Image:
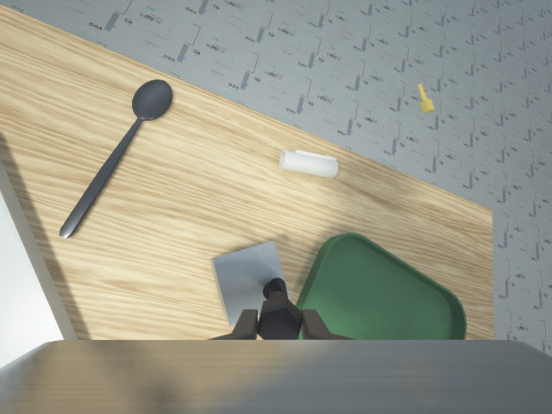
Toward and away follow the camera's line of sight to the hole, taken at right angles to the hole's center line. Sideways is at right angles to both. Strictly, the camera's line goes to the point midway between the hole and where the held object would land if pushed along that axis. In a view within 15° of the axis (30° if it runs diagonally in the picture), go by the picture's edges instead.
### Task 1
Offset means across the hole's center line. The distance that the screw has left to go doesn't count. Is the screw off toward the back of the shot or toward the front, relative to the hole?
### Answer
Toward the back

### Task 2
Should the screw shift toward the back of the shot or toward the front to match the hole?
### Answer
Toward the front

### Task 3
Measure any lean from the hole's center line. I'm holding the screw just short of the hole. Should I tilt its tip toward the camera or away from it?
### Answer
Toward the camera.

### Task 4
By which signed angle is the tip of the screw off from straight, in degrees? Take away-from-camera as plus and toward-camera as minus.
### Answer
+12°

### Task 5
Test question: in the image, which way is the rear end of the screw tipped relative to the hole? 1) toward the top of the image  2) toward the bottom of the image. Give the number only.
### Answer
2

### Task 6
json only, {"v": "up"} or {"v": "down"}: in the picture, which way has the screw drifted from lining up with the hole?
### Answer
{"v": "up"}

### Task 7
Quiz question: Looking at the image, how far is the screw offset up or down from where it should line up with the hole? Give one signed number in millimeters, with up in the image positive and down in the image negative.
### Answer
+4.6 mm

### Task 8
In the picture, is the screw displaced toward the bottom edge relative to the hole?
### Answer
No
